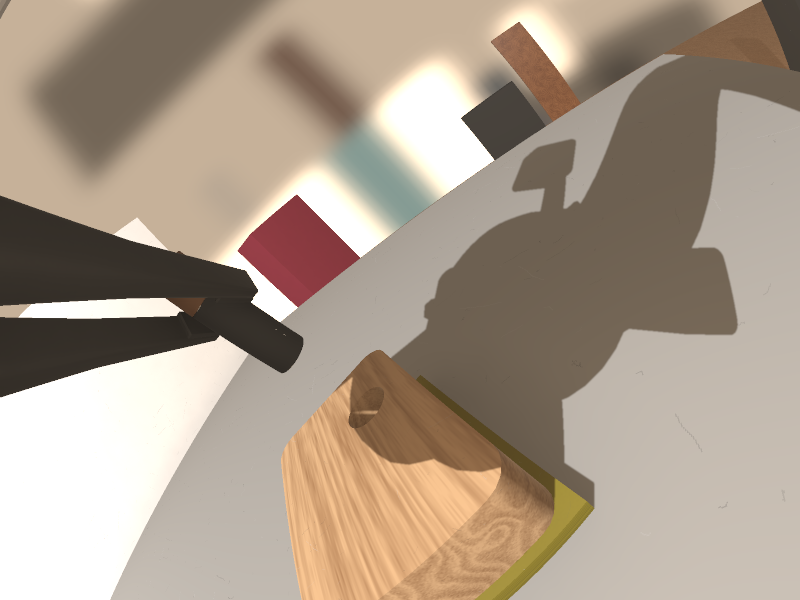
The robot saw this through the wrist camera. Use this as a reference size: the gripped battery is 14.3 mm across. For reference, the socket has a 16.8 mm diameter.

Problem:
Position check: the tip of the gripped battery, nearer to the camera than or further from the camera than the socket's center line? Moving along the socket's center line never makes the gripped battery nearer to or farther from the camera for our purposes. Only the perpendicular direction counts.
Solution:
Further

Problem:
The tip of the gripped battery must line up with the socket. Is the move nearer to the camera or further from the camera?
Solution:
Nearer

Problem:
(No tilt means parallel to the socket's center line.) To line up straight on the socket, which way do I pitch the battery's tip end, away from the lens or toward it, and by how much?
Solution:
Toward the lens, 7°

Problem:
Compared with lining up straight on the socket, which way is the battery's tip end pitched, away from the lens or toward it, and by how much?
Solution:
Away from the lens, 7°

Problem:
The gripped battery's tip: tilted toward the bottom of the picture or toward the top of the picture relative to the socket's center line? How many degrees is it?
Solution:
8° up
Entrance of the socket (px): (365, 407)
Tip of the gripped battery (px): (291, 355)
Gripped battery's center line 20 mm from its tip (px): (242, 323)
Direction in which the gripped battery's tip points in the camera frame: [0.68, 0.55, 0.48]
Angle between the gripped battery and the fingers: 50°
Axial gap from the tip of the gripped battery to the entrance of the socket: 28.3 mm
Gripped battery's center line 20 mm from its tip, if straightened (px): (246, 316)
